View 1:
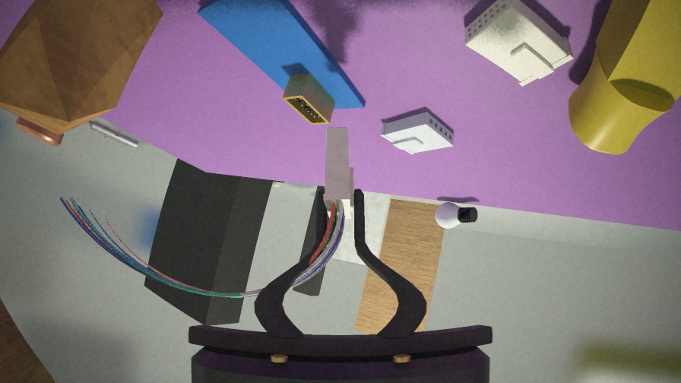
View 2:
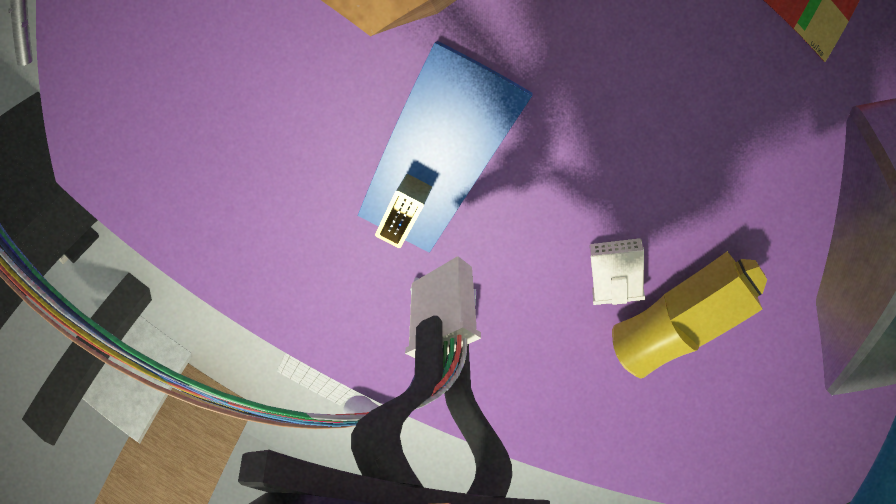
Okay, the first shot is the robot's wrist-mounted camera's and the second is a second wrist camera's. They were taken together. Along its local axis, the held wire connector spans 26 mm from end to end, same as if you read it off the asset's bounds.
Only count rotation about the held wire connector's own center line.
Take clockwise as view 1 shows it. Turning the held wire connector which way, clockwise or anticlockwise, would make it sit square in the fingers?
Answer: clockwise

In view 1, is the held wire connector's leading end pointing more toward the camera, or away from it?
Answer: away
